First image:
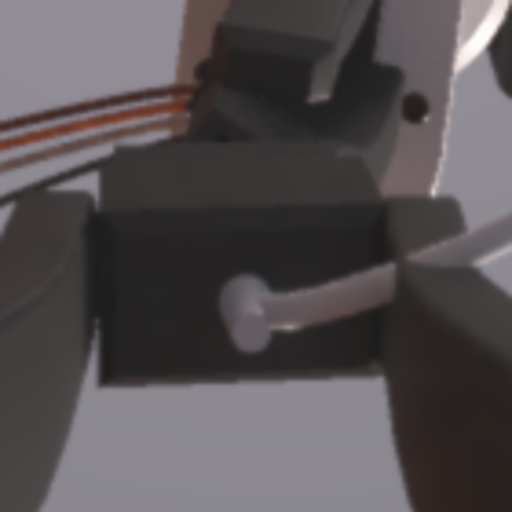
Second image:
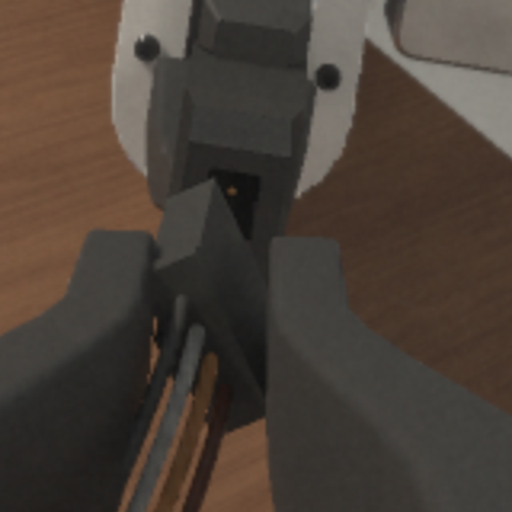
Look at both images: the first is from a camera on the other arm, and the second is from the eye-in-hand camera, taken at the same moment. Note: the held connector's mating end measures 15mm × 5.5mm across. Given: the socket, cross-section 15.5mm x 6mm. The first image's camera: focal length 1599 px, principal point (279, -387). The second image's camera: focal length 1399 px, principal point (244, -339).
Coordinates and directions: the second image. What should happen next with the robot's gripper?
Swing the held connector's tail end 2 degrees to the right and 6 degrees further from the camera, pivoting on its leading end. Roll it 35 degrees clockwise, as seen from its tail end. Shift the held connector 4.6 mm further from the camera. Then push it straight in.
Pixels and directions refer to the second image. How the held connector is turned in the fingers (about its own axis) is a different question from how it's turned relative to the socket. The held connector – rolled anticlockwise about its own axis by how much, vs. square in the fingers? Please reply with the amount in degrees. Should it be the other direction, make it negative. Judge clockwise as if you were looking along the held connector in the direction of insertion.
27
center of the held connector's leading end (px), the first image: (257, 170)
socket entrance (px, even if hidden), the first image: (221, 202)
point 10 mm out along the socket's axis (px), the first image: (213, 169)
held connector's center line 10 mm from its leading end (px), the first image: (257, 144)
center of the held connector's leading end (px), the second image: (222, 251)
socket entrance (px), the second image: (225, 234)
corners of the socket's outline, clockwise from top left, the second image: (209, 167), (262, 175), (242, 300), (189, 292)
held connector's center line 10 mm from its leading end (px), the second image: (213, 299)
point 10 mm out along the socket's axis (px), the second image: (220, 287)
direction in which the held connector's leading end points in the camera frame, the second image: [0.07, -0.05, 1.00]
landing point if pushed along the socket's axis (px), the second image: (228, 196)
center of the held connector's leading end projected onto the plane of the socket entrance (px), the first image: (268, 204)
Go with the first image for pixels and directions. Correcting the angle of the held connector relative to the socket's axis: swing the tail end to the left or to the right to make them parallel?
left
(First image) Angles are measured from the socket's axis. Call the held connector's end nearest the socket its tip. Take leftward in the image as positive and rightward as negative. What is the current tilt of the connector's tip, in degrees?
5°
